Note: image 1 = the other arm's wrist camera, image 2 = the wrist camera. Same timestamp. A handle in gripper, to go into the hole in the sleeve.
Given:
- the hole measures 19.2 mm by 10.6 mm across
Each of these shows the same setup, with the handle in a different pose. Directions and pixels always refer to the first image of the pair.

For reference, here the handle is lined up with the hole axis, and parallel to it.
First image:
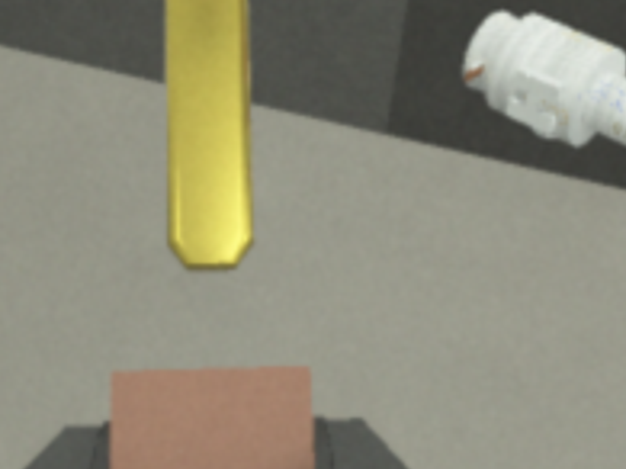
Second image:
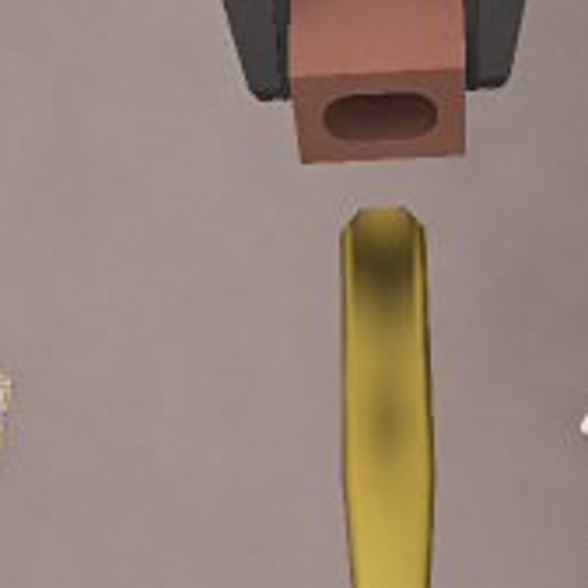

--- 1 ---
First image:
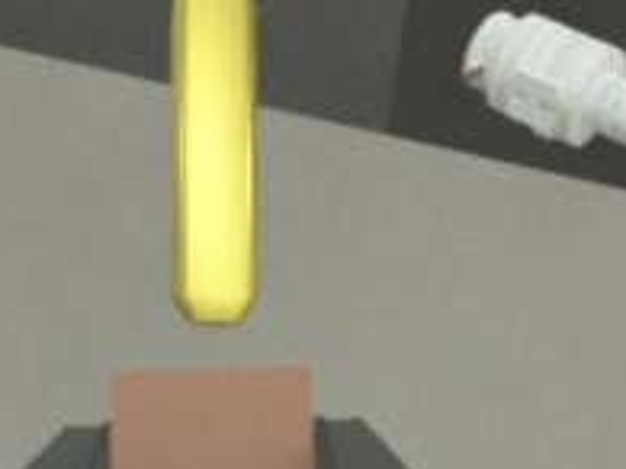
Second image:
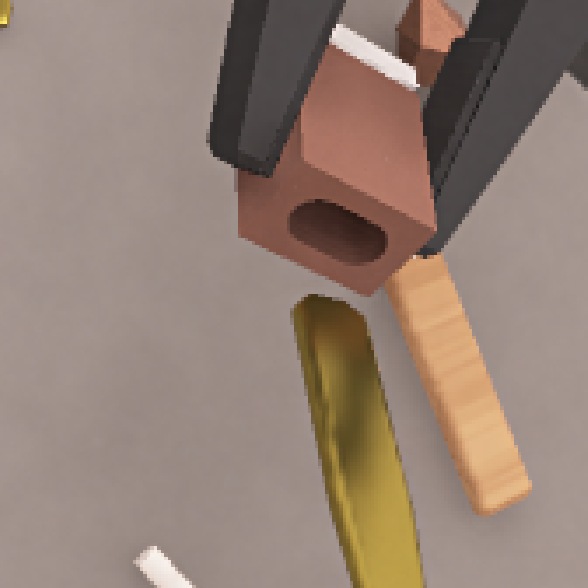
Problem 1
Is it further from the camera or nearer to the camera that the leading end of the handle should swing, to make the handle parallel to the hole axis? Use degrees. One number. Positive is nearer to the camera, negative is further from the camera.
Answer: 10
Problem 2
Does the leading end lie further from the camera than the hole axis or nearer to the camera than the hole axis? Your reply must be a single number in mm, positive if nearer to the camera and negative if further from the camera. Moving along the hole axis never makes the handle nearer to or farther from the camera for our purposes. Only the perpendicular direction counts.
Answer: -5
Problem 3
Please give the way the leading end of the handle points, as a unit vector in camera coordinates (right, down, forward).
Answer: [0.00, 0.99, -0.15]

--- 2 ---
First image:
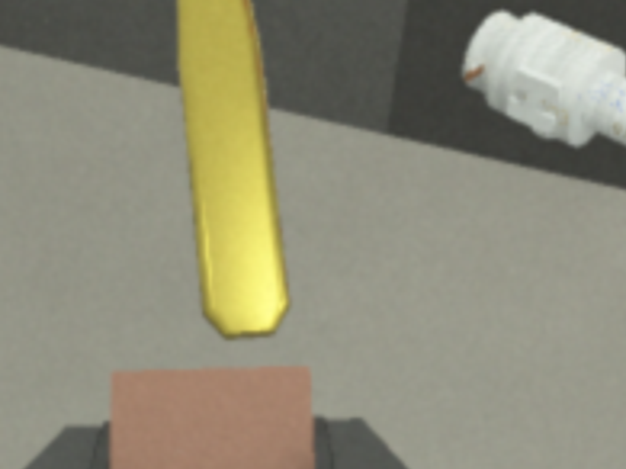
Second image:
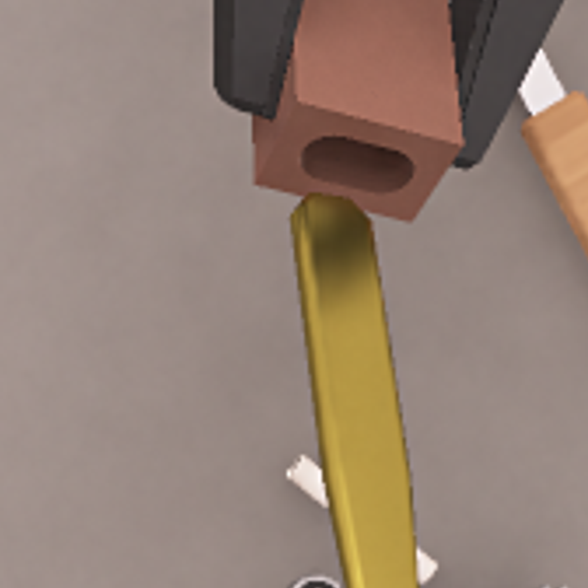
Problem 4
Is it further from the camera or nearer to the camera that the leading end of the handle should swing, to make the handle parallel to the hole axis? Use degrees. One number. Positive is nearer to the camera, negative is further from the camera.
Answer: 0
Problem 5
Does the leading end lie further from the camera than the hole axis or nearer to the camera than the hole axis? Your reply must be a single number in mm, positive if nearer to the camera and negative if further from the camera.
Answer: 0
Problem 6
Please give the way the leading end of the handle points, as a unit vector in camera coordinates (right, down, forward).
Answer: [0.08, 0.94, -0.32]

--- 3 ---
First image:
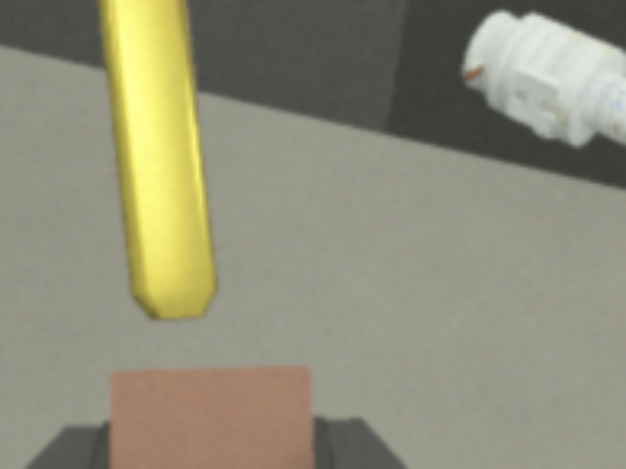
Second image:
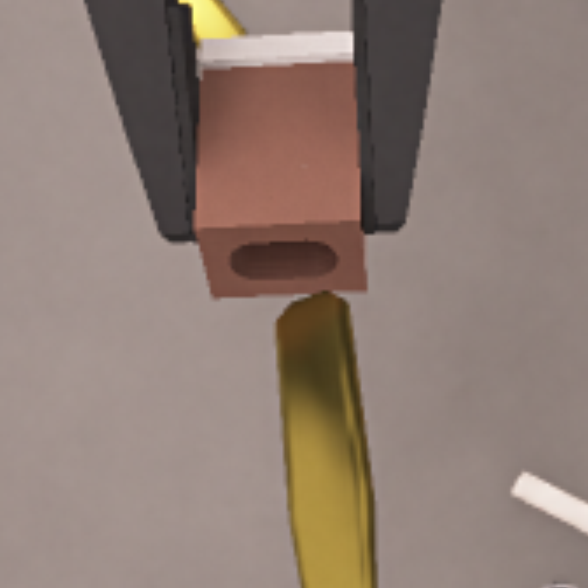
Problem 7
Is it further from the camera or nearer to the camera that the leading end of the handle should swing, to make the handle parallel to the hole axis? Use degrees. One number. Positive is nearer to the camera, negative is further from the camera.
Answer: 15
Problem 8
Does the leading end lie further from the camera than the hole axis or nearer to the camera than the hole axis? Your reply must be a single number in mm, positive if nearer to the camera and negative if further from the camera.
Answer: 2
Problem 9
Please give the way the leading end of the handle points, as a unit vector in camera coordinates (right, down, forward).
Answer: [0.11, 0.99, -0.05]

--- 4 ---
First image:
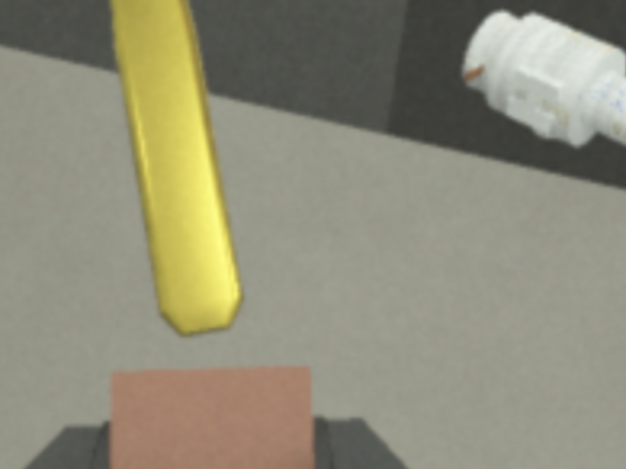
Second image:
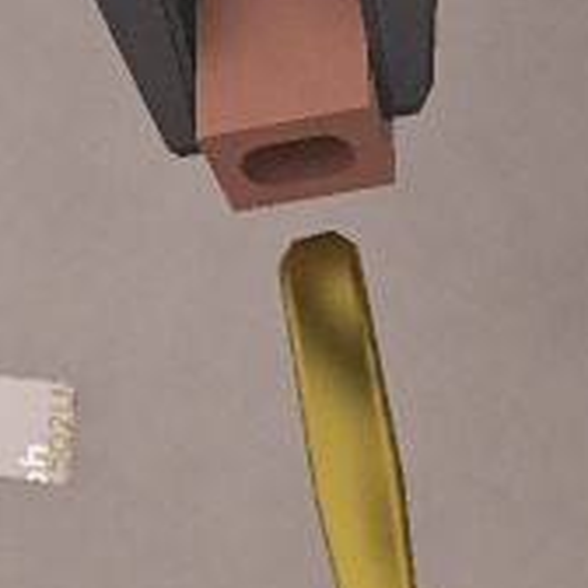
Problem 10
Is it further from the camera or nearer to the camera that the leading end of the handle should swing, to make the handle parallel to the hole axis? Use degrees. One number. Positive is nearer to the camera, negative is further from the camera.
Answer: 7
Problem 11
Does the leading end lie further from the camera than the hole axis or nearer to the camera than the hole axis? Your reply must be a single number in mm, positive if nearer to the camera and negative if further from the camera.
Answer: -5
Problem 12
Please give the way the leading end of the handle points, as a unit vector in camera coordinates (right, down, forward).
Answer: [0.16, 0.97, -0.20]

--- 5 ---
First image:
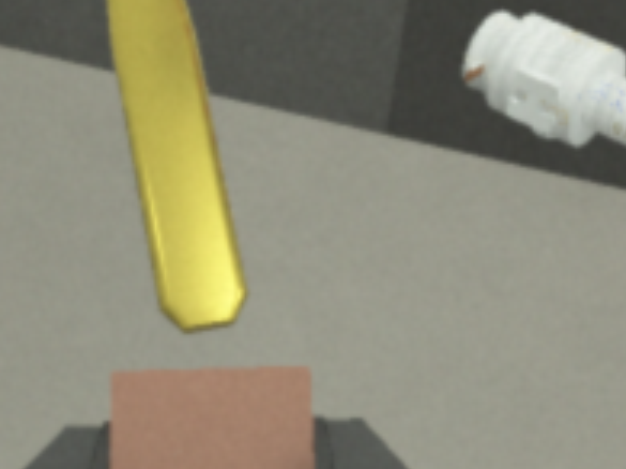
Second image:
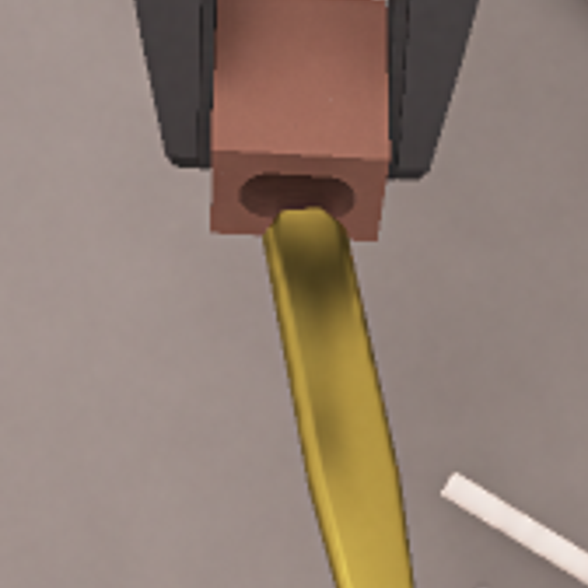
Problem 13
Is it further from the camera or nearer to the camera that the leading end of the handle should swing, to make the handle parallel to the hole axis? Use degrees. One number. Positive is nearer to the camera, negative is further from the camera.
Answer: 0
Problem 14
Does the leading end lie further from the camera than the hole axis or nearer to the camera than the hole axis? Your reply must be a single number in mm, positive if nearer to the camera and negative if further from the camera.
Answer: 5
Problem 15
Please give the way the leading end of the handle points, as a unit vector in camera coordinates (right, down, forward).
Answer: [0.17, 0.93, -0.31]
